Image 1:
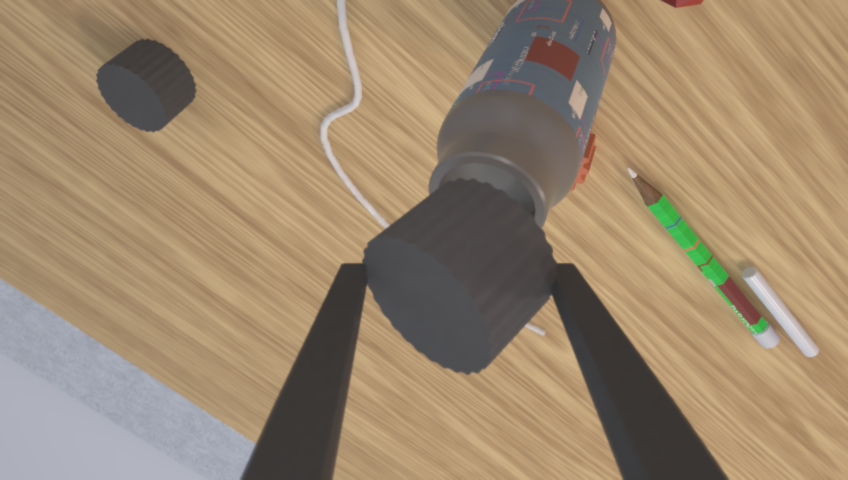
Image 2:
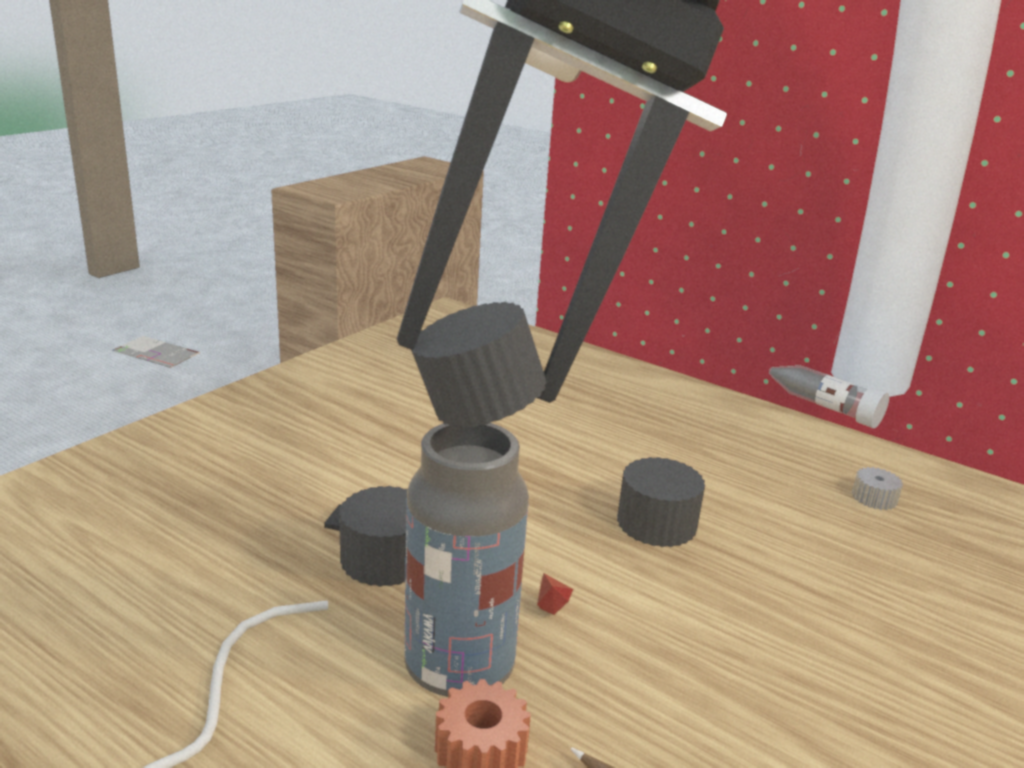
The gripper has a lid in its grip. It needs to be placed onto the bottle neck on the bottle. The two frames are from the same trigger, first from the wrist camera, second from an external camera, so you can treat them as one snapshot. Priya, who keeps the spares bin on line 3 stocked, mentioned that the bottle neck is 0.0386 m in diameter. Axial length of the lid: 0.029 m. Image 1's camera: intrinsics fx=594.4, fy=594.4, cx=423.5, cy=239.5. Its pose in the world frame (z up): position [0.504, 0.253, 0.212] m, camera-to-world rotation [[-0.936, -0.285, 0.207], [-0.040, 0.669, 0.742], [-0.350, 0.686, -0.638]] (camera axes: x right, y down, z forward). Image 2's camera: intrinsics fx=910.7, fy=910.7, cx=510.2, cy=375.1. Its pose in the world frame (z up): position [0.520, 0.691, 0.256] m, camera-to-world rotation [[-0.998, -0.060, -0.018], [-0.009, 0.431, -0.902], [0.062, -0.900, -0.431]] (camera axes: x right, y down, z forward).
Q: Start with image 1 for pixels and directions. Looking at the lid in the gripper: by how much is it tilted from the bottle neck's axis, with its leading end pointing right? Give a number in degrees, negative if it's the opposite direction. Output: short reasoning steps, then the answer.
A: Leading end at (490, 246)
20 mm back along its center line: (445, 286)
If it were straight, that would be at (469, 298)
The difference has a component of 26.2 px left
At about 3.77 px/mm, that's 26.2 / 3.77 = 6.9 mm
Its rear end leans asin(6.9 / 20) = 20° that way, so its leading end points right
So: 20
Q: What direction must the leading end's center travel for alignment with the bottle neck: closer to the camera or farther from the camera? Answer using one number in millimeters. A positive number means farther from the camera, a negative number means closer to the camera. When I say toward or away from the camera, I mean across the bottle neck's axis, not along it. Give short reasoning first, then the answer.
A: Image 1: leading end at (490, 246), bottle neck at (485, 203)
Image 2: leading end at (490, 396), bottle neck at (470, 442)
Let g be the gap along the axis, d the offset away from image 1's camera, and s the offset to the right in image 1
s ≈ 6.2 mm
In image 1 it looks 10.5 mm out along the axis: 0.7 g + 0.71 d - 0.02 s = 10.5
In image 2 it looks 18.0 mm out along the axis: 0.87 g - 0.49 d - 0.09 s = 18.0
Solving: g = 19.1 mm, d = -3.9 mm
So: 3.9
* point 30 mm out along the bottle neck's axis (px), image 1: (455, 273)
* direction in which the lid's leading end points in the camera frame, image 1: [0.66, -0.54, 0.52]
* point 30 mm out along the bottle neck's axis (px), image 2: (474, 373)
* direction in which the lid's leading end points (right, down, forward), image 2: [0.29, 0.86, 0.41]
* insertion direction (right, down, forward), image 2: [-0.06, 0.90, 0.43]
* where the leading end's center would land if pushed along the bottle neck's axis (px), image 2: (488, 439)
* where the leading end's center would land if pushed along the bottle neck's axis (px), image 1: (507, 202)
